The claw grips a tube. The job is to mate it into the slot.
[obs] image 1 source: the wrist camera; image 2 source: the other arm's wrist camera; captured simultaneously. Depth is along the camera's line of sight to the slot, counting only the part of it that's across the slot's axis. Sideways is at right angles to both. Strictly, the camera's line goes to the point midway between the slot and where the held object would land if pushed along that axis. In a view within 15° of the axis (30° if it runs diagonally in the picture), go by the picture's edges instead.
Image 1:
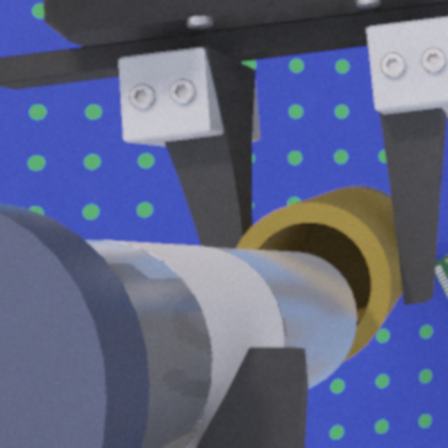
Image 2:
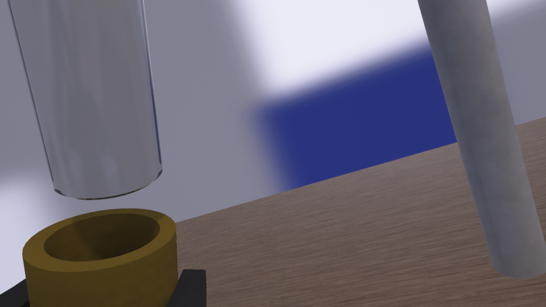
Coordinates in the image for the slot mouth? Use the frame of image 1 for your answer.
(308, 285)
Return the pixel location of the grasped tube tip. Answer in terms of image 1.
(291, 320)
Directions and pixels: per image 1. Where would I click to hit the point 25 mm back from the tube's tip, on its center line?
(250, 330)
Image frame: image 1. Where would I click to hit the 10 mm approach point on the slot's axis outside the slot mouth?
(295, 295)
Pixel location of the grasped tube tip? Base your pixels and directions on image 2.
(111, 178)
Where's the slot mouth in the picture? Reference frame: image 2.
(105, 234)
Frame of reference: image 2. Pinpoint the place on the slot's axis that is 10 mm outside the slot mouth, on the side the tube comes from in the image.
(102, 193)
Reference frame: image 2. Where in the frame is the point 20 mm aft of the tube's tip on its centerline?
(96, 94)
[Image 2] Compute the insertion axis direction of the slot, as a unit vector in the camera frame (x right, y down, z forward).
[-0.03, 0.97, 0.22]
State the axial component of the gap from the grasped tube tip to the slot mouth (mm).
12.6
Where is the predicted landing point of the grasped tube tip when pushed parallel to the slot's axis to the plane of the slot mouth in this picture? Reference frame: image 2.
(115, 227)
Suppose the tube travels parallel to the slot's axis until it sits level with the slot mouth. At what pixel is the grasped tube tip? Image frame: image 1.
(307, 306)
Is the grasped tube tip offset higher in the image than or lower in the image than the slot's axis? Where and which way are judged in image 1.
lower
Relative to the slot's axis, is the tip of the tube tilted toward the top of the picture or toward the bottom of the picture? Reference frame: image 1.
down
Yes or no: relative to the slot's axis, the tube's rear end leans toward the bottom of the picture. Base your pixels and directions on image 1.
no
